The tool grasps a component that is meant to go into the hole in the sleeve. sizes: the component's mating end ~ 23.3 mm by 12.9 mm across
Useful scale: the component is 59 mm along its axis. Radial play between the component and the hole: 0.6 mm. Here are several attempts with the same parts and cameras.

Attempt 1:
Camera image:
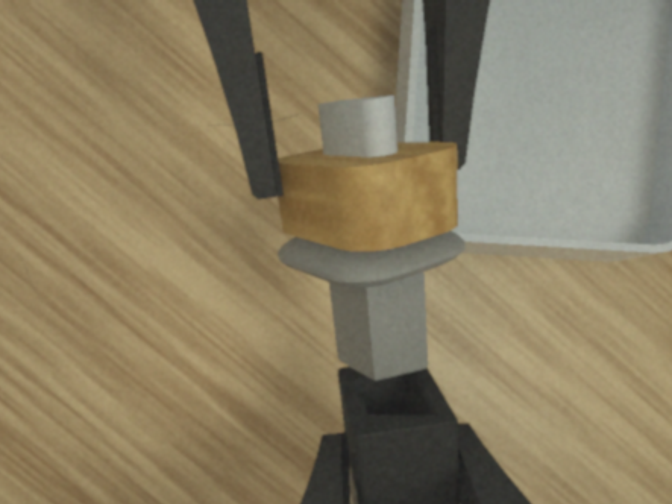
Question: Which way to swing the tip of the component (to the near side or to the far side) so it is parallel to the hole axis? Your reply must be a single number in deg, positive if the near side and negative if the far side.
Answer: 0.0
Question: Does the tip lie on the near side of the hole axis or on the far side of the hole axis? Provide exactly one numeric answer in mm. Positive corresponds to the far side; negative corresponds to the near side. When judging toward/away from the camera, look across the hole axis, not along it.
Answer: 6
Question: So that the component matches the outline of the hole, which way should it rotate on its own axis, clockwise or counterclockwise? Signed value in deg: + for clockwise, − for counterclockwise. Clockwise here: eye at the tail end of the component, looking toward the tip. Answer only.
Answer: 27.1
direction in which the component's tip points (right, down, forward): [0.13, 0.89, 0.44]
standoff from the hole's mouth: 5 mm

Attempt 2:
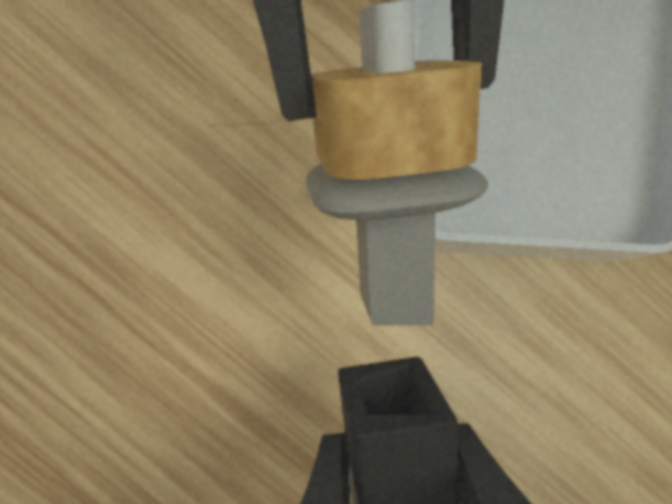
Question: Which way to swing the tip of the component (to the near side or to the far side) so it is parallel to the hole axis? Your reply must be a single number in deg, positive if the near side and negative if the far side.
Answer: 3.0
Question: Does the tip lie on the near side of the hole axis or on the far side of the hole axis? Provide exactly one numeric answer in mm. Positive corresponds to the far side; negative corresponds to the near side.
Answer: 3
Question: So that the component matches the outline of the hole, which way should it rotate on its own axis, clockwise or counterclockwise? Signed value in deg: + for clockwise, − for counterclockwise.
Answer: 0.0
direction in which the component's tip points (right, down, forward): [0.10, 0.86, 0.49]
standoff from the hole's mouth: 20 mm

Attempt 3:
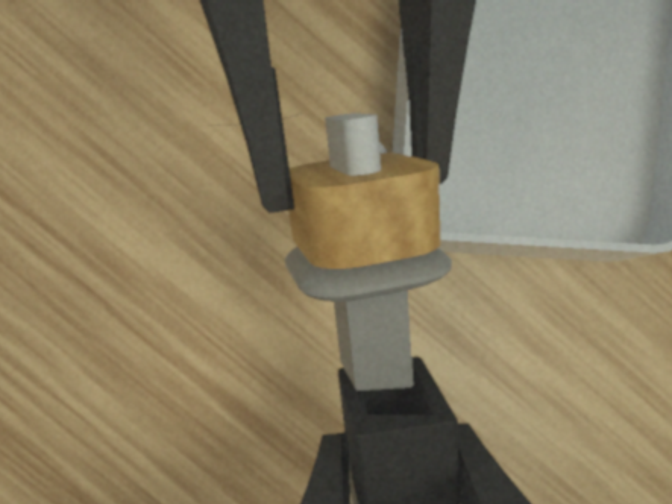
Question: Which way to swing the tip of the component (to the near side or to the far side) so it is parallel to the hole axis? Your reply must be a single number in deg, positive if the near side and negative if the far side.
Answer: 0.0
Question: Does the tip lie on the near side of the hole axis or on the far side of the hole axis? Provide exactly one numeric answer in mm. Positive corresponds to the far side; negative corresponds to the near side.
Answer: 6
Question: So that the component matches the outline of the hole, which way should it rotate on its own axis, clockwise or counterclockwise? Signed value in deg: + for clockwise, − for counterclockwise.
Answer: 6.8
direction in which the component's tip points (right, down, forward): [0.13, 0.89, 0.44]
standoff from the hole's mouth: 2 mm

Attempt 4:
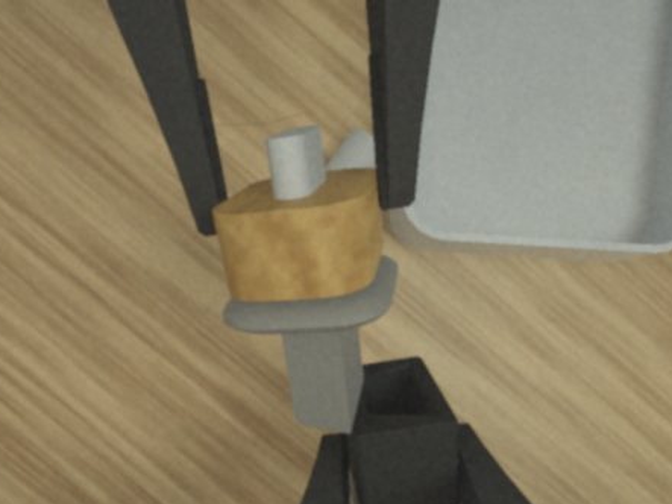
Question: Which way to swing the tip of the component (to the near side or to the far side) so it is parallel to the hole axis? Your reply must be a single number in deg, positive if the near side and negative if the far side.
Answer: 0.0
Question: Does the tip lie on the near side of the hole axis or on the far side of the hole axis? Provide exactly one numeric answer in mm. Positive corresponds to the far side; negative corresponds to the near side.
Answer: -8
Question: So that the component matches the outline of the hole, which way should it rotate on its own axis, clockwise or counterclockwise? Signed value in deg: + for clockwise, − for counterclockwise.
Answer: -15.4
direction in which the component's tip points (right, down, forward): [0.13, 0.89, 0.44]
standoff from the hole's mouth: 2 mm

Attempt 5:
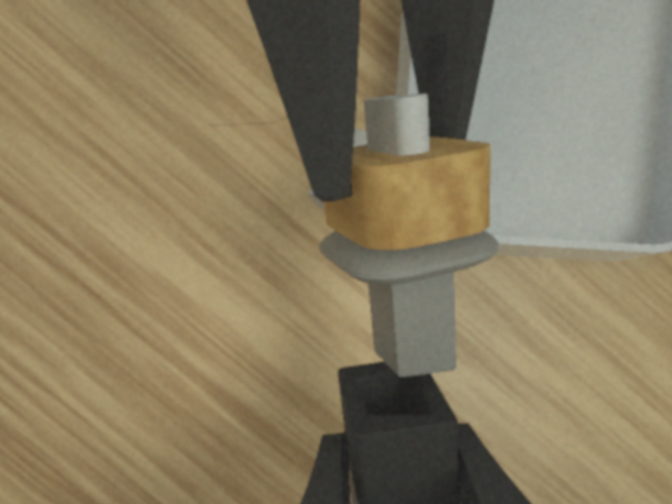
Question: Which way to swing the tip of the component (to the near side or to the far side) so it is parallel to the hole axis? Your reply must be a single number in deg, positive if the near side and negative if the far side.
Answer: 0.0
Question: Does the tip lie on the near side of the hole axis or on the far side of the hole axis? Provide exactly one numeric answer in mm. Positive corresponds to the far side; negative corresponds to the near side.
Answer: 8
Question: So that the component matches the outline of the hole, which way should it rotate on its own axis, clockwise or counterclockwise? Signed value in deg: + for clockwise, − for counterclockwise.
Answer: 12.0
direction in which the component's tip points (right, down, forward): [0.13, 0.89, 0.44]
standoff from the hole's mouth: 5 mm

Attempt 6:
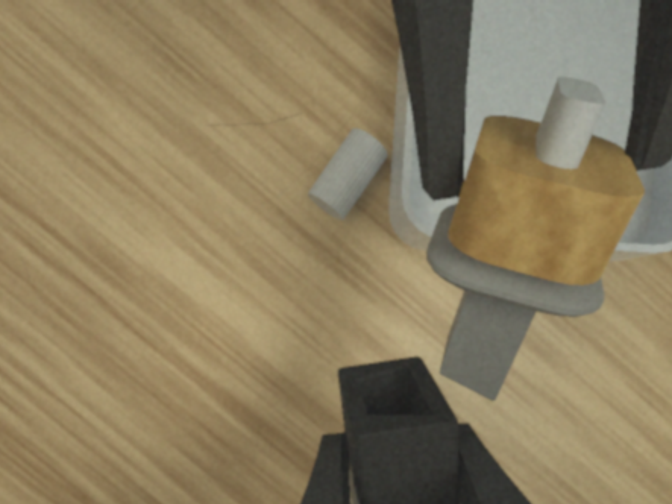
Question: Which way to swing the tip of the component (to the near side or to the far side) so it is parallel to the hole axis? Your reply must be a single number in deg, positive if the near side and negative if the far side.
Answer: 9.4
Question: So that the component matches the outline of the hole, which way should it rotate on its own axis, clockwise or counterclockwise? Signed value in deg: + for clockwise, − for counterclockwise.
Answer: -21.9
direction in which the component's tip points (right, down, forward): [-0.14, 0.78, 0.61]
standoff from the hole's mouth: 6 mm

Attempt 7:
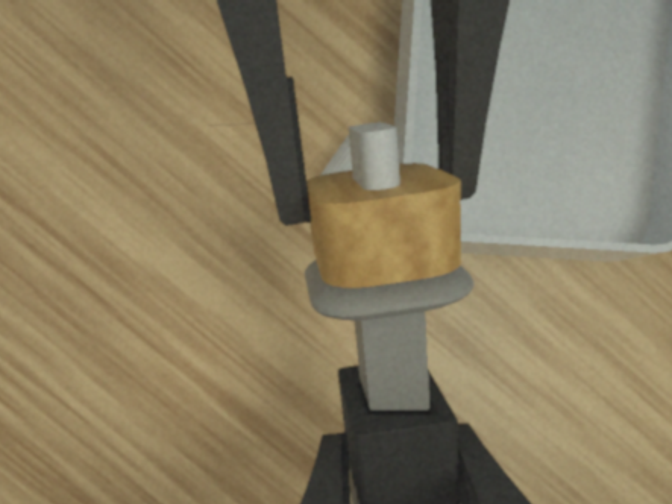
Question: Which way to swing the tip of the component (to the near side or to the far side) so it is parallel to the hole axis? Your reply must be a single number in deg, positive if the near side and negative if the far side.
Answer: 0.0
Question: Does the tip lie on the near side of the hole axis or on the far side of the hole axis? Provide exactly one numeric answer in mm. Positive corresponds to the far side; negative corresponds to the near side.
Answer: 0
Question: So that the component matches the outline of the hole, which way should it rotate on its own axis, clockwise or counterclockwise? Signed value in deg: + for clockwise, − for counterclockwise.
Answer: 0.0
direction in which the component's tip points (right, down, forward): [0.13, 0.89, 0.44]
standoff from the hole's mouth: 0 mm

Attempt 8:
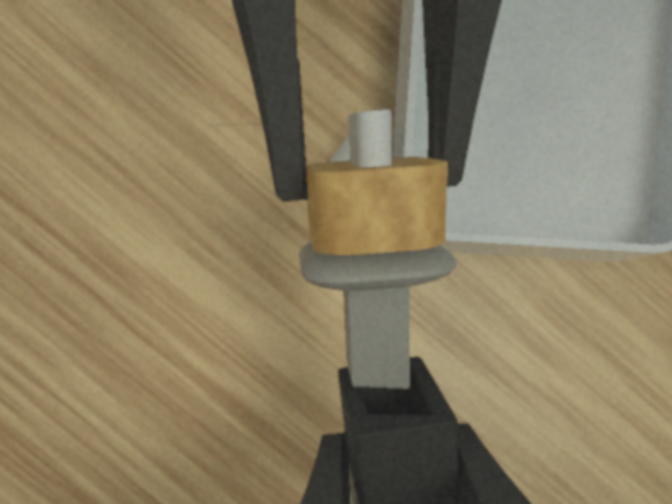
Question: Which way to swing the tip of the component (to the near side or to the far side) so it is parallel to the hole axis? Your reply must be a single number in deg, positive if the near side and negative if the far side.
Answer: -4.2
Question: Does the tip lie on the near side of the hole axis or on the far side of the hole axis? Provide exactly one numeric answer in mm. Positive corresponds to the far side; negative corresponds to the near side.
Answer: 6
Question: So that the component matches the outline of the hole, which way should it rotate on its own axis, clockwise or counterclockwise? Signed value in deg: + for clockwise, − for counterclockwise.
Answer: -1.5
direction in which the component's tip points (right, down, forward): [0.07, 0.92, 0.38]
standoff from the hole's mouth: 3 mm
